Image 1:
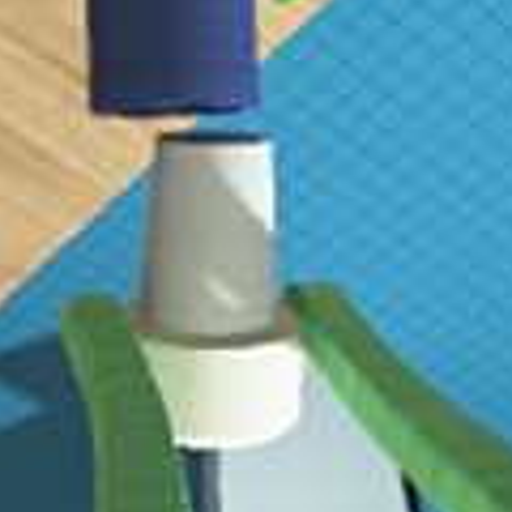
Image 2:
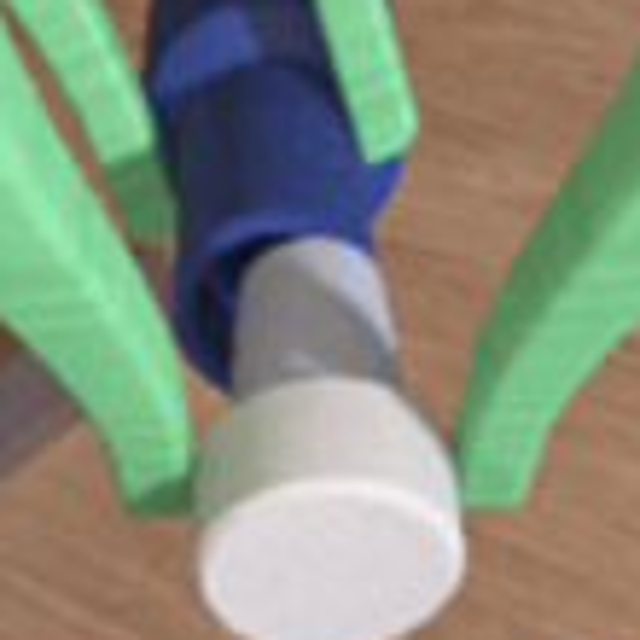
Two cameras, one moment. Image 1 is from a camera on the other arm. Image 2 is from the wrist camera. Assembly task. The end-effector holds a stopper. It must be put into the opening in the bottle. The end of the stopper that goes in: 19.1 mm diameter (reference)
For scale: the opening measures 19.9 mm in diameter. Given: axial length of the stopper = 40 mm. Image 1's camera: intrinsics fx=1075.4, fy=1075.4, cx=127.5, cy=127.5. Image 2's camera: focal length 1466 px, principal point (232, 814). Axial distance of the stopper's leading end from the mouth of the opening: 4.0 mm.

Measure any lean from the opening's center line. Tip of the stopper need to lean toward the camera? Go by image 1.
No

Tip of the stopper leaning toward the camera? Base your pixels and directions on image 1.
Yes

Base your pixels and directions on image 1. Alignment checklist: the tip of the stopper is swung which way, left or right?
right

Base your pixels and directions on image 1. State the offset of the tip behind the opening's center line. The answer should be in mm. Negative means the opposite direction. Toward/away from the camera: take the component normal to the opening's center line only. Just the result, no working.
-2.4

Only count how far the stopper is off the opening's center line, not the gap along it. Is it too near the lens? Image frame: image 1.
Yes
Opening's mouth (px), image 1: (174, 111)
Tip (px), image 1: (212, 137)
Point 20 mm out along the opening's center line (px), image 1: (178, 253)
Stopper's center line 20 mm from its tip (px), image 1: (208, 277)
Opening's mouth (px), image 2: (275, 313)
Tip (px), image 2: (311, 298)
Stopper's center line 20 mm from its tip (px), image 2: (319, 431)
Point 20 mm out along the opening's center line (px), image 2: (278, 414)
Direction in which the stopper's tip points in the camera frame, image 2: [-0.02, -0.87, 0.49]
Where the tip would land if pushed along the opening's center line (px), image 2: (309, 279)
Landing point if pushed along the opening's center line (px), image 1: (211, 109)

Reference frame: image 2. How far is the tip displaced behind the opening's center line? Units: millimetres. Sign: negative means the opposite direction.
-4.0

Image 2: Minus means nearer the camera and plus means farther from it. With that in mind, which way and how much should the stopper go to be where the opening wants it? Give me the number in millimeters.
+4.0 mm
